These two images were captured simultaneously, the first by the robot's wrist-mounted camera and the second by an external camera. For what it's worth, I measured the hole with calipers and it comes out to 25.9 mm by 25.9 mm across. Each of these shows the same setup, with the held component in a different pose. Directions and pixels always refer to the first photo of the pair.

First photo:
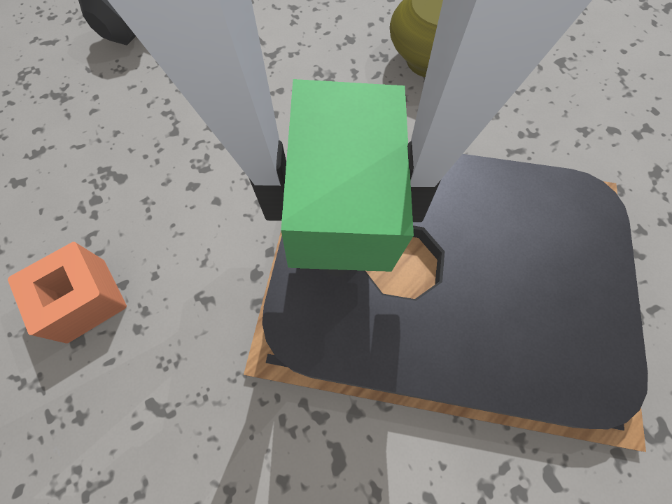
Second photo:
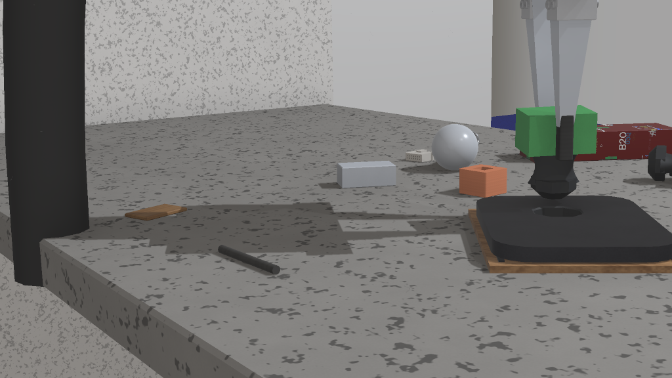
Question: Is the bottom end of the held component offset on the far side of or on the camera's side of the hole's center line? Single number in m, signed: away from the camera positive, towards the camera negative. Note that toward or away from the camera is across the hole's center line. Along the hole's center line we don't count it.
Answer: 0.0008
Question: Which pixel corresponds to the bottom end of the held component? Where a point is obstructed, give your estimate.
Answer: (335, 241)
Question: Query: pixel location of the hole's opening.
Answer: (403, 259)
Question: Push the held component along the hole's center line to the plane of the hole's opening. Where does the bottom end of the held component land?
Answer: (335, 245)
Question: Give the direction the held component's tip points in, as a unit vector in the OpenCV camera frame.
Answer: [-0.06, 0.36, 0.93]
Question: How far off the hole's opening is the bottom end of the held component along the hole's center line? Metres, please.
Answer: 0.0038 m

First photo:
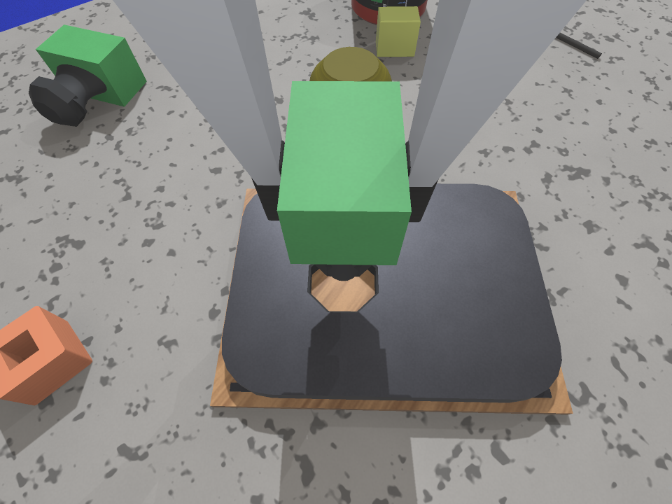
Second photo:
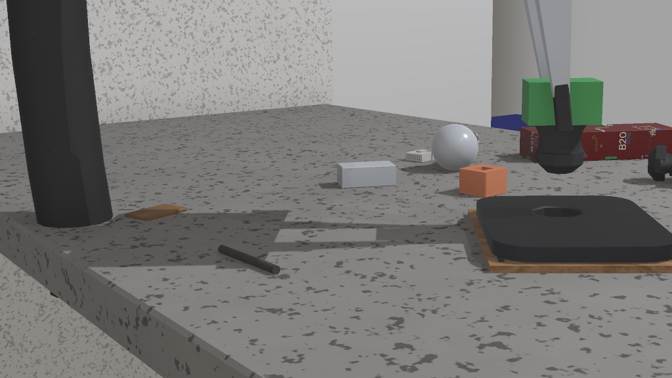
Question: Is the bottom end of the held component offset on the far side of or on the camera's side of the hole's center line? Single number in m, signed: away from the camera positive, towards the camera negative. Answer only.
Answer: 0.0000
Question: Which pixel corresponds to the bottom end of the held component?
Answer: (343, 250)
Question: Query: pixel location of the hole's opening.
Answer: (343, 279)
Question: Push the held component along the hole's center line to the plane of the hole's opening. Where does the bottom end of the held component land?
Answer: (343, 279)
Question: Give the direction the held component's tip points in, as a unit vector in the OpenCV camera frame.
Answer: [0.01, 0.48, 0.87]
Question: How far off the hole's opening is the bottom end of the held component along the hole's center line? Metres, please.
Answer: 0.0228 m

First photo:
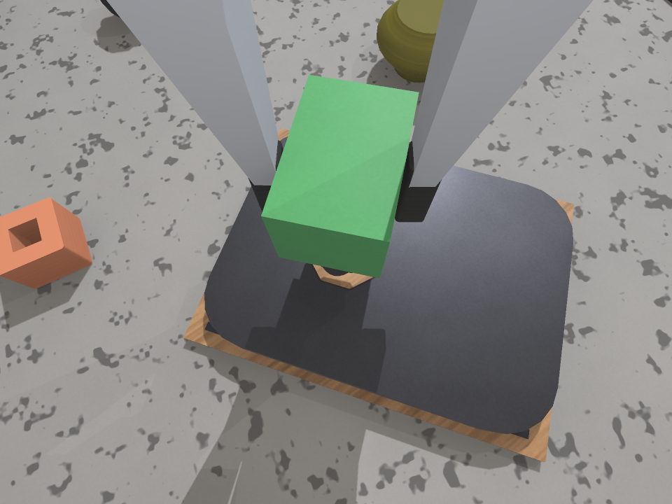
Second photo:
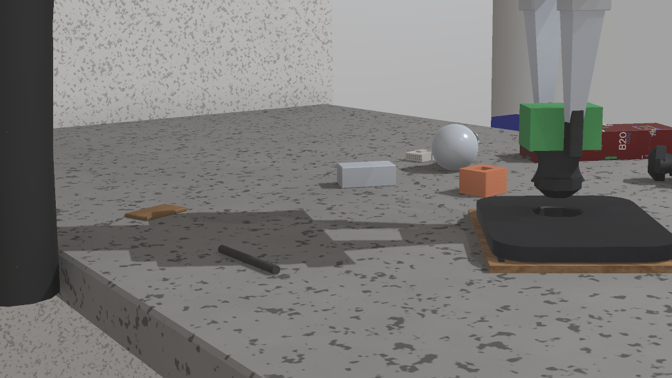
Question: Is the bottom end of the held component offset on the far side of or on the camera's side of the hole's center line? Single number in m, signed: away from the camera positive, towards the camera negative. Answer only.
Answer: -0.0002
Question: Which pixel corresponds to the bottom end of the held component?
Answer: (344, 242)
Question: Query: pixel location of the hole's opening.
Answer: (346, 251)
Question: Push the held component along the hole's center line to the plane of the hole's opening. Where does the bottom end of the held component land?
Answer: (344, 251)
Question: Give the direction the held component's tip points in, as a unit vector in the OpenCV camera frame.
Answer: [0.02, 0.37, 0.93]
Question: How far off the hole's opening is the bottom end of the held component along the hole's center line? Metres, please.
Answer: 0.0089 m

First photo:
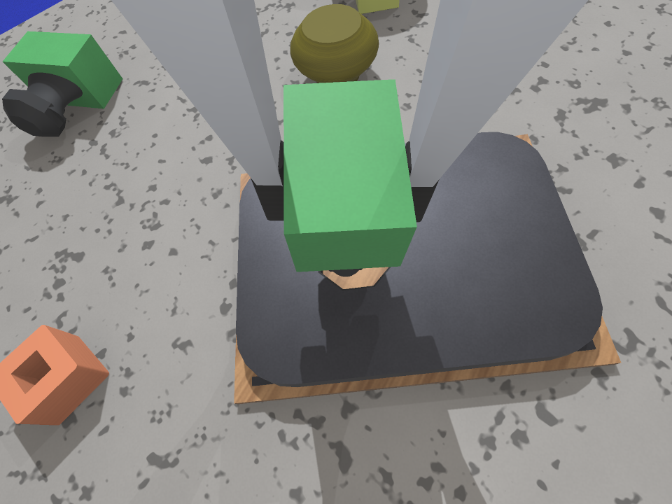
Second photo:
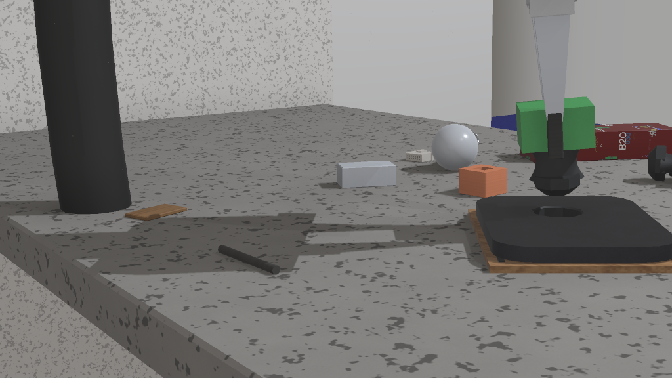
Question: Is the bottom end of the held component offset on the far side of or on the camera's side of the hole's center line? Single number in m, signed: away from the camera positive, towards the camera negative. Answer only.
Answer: 0.0000
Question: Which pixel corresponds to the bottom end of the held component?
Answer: (343, 242)
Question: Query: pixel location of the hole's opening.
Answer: (354, 253)
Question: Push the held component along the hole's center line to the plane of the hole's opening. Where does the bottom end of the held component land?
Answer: (345, 255)
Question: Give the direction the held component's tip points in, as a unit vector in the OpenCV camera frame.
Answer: [0.01, 0.37, 0.93]
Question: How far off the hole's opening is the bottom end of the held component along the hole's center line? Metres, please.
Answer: 0.0102 m

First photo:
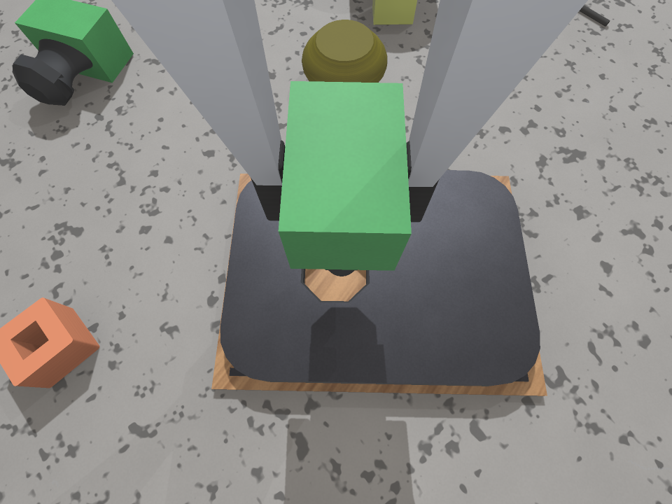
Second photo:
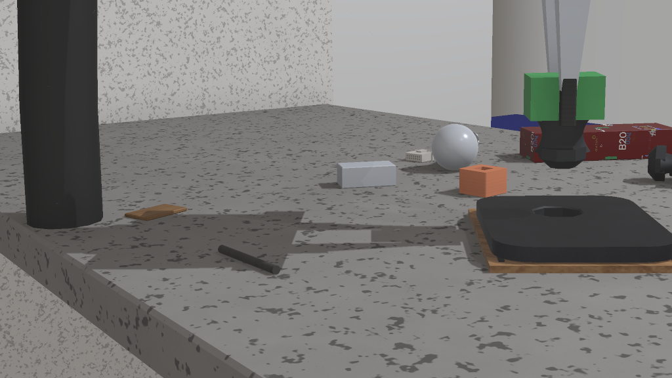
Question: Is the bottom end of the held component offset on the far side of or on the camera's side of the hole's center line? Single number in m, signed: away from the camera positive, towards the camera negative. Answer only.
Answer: 0.0008
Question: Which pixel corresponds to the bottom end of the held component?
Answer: (341, 241)
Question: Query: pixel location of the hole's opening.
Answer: (335, 269)
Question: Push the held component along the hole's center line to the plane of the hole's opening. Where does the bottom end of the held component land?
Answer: (341, 267)
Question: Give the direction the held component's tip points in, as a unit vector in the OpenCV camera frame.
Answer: [-0.01, 0.36, 0.93]
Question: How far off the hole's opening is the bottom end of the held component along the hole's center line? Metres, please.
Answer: 0.0261 m
